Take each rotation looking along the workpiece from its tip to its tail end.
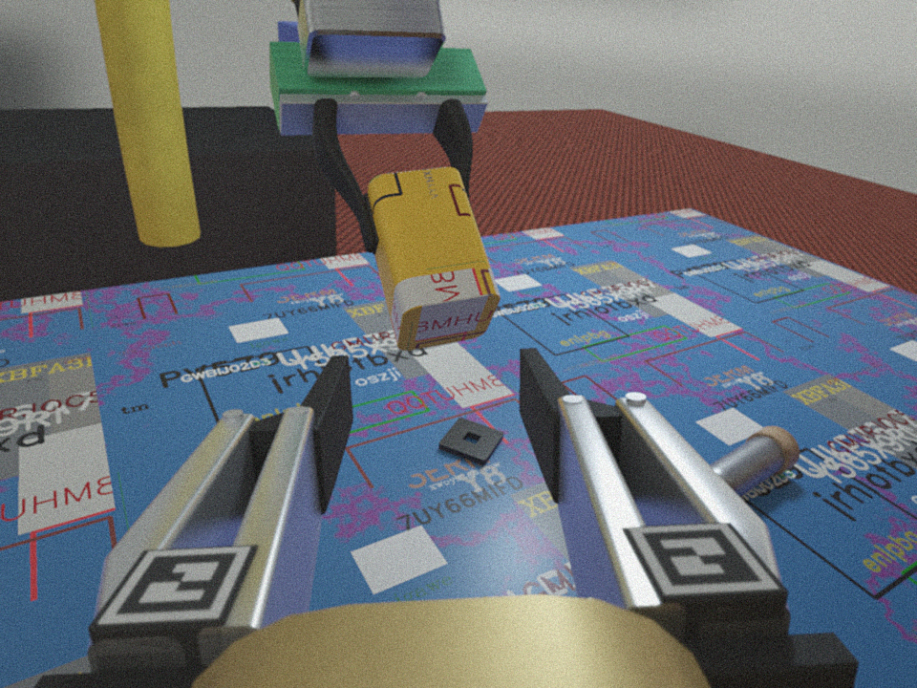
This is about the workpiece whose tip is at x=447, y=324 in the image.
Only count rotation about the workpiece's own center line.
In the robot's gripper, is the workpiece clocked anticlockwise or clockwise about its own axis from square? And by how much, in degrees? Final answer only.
Anticlockwise, 6.2°
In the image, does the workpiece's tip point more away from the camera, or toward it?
Toward
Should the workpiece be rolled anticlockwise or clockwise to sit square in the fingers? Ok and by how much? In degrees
Clockwise, 6.2°
